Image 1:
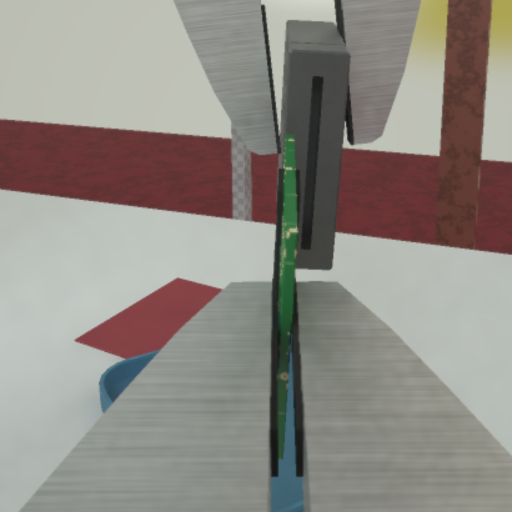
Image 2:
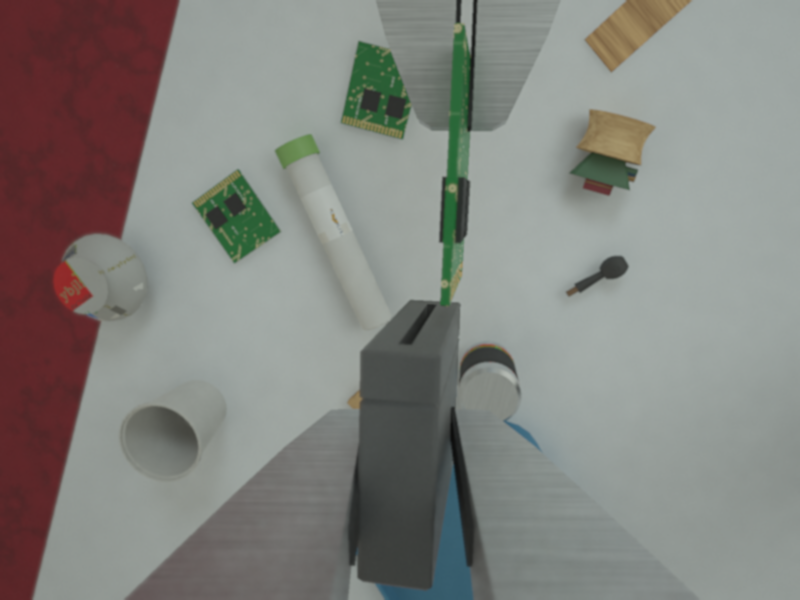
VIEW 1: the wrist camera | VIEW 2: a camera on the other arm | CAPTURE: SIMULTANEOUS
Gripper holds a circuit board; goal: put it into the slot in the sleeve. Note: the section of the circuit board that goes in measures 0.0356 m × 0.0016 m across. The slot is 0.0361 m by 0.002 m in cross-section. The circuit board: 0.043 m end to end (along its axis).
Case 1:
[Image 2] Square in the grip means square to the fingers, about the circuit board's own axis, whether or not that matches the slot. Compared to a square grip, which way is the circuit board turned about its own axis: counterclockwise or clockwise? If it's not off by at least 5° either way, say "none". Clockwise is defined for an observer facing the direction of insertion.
none
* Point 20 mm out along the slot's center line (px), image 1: (317, 209)

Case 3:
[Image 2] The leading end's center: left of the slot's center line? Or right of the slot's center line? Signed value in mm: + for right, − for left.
+5.7
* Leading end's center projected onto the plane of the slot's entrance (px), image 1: (284, 212)
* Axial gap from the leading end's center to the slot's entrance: 4.6 mm

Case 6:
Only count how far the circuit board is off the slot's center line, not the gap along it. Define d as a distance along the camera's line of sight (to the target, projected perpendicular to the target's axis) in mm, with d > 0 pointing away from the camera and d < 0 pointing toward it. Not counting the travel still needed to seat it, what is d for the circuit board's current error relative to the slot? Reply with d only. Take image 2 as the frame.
9.5

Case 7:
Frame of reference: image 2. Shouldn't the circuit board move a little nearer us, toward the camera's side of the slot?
Yes
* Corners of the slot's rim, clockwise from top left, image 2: (427, 303), (437, 304), (411, 345), (398, 344)

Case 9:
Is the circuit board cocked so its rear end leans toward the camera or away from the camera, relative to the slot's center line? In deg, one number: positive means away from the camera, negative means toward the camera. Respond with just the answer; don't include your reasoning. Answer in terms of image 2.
-1
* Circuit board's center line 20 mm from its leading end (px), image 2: (458, 183)
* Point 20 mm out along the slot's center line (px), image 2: (424, 207)

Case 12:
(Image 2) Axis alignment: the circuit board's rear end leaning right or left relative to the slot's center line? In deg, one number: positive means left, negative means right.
-1
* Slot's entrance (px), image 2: (420, 320)
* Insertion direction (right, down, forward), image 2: [-0.03, 0.99, 0.16]
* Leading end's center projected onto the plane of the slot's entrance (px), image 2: (451, 312)
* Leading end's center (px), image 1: (284, 222)
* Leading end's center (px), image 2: (452, 289)
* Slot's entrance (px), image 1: (311, 166)
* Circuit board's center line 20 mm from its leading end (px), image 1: (284, 271)

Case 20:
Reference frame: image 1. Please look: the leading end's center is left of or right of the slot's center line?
Left

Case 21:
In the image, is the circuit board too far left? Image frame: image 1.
Yes
